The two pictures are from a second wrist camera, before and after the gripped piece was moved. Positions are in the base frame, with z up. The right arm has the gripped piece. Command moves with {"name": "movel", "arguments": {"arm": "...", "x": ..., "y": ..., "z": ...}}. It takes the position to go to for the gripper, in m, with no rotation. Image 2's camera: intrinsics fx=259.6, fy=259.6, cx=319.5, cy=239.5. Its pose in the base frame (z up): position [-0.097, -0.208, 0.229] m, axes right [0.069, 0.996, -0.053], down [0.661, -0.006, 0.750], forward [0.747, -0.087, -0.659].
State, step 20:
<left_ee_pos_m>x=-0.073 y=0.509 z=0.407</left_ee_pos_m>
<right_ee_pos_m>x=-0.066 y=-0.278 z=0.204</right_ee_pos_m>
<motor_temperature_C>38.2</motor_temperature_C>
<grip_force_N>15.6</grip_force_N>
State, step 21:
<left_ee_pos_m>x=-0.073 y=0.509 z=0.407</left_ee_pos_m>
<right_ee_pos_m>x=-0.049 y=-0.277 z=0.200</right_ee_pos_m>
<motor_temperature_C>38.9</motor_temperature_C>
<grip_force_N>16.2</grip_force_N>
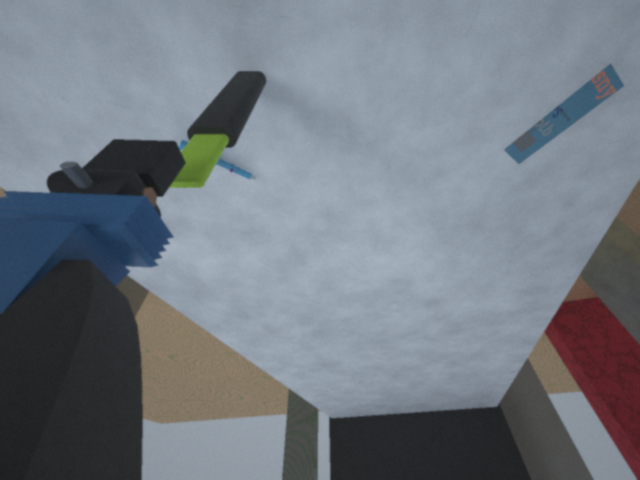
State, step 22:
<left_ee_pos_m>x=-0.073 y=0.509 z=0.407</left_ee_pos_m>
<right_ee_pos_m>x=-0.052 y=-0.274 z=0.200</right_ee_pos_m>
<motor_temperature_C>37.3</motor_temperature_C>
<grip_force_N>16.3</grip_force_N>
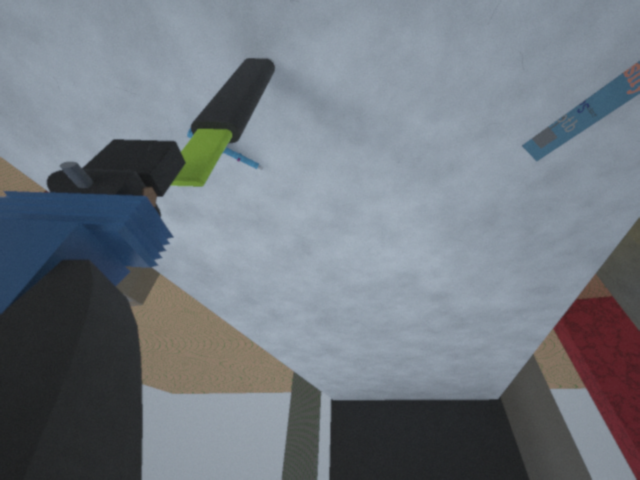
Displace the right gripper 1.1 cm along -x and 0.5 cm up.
{"name": "movel", "arguments": {"arm": "right", "x": -0.063, "y": -0.274, "z": 0.205}}
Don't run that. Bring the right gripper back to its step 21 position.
{"name": "movel", "arguments": {"arm": "right", "x": -0.049, "y": -0.277, "z": 0.200}}
